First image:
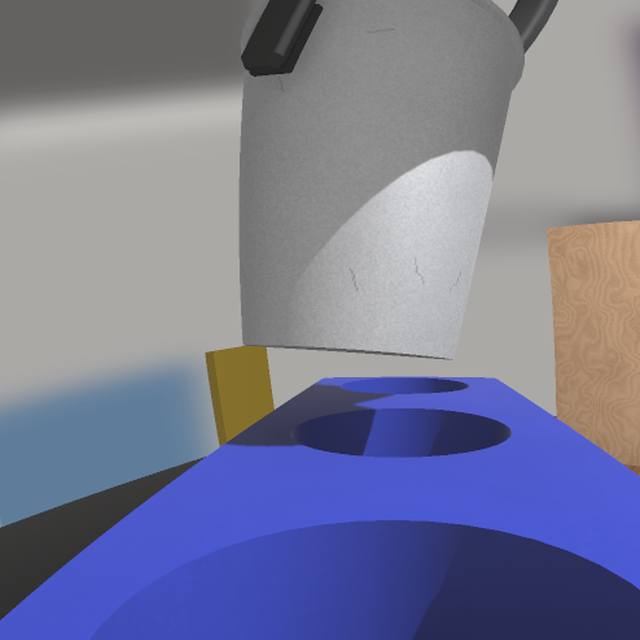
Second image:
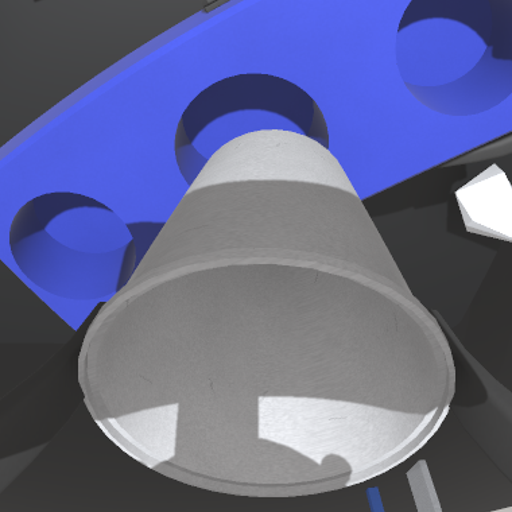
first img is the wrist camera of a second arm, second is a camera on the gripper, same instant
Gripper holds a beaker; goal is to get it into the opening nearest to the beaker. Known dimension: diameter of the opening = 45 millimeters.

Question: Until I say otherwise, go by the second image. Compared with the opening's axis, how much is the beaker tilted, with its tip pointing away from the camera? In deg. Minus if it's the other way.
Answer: 3.1
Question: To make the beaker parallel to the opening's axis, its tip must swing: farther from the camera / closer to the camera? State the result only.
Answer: closer
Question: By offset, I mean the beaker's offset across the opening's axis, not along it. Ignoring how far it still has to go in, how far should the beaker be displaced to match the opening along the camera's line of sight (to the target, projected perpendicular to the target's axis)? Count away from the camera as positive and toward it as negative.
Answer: -9.8 mm
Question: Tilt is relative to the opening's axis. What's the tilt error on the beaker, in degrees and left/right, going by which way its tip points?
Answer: 6.0° right
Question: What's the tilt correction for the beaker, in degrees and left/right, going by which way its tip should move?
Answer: 6.0° left
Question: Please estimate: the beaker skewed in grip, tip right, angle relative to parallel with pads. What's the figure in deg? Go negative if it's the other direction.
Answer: 0.6
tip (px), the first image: x=348, y=351
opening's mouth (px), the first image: x=400, y=427
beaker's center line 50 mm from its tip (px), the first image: x=372, y=124
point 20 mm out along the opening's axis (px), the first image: x=400, y=328
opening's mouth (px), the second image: x=252, y=147
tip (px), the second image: x=272, y=201
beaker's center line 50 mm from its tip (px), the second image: x=268, y=330
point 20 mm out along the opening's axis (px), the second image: x=256, y=180
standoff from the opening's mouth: 15.7 mm
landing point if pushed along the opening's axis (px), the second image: x=268, y=174
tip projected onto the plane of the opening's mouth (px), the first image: x=350, y=427
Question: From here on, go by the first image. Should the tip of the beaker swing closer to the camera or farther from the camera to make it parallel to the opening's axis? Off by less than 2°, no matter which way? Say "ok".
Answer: farther
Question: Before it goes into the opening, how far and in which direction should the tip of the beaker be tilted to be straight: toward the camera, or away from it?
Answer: 4.2° away from the camera
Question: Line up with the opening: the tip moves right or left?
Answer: right
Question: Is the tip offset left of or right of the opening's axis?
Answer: left
